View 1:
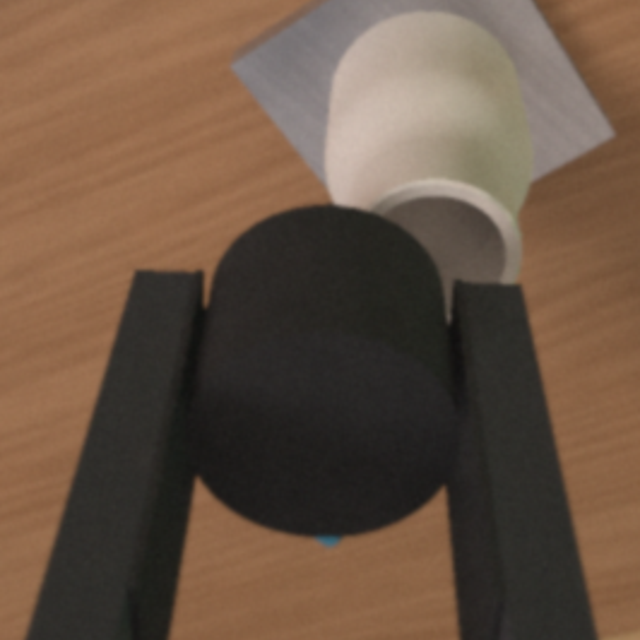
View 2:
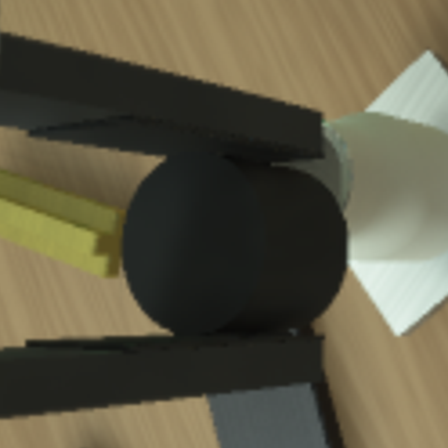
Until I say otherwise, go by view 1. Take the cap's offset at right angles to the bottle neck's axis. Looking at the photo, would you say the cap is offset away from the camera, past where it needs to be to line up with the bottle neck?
Yes
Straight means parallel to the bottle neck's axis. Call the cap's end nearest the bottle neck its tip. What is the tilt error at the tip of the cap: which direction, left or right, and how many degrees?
Left, 2°
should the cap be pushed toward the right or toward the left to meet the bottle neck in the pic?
toward the right
